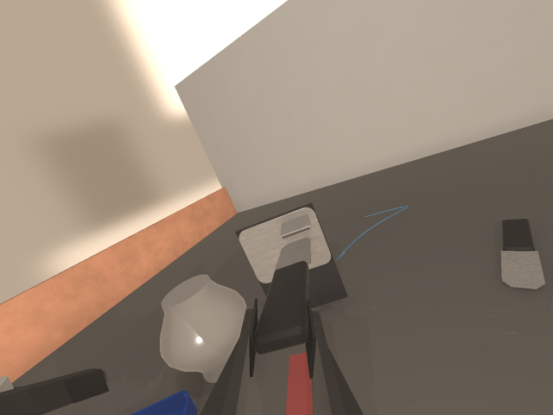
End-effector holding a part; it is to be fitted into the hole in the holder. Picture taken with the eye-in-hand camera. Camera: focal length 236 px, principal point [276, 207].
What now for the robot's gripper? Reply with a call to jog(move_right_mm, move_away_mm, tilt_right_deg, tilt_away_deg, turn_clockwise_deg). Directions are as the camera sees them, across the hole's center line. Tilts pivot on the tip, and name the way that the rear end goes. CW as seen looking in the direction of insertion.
jog(0.0, -3.0, 5, 4, 2)
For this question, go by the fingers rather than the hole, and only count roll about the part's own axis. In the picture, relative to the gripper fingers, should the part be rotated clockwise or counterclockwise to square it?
It should be rotated clockwise.
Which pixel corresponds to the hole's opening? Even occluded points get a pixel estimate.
[296, 233]
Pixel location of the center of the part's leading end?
[296, 241]
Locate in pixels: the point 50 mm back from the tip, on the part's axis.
[292, 264]
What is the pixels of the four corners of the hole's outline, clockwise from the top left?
[281, 236], [309, 227], [310, 229], [282, 239]
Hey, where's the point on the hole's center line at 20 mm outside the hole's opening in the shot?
[296, 241]
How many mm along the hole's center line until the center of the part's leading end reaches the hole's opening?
Hard to tell at this size: about 0 to 18 mm. A closer look would help.
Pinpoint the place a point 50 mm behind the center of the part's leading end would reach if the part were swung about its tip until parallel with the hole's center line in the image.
[298, 269]
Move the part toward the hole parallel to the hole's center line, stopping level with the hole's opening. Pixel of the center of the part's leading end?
[296, 235]
